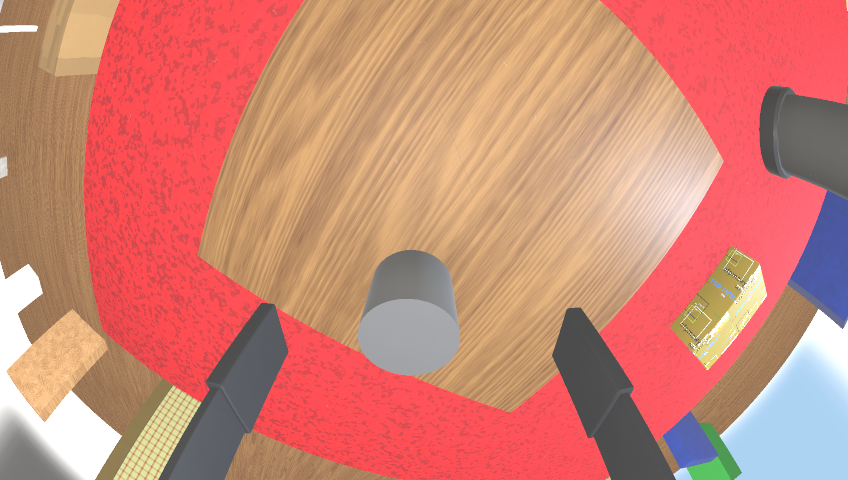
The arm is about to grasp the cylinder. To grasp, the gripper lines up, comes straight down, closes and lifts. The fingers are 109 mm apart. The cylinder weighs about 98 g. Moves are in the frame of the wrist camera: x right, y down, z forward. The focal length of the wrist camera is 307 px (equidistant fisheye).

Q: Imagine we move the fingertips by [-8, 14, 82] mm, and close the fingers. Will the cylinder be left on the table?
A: No.

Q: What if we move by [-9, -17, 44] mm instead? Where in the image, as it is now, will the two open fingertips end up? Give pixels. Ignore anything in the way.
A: [302, 274] and [510, 278]

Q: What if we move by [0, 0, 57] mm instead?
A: [325, 301] and [517, 304]

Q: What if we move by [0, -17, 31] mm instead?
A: [308, 277] and [534, 280]
